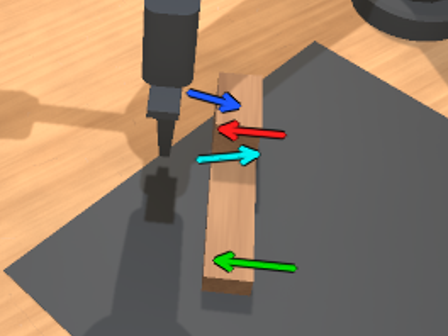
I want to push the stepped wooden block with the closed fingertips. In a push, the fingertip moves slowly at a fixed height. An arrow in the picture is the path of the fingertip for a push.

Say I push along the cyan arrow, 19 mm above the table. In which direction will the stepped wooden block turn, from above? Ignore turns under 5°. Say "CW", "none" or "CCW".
none
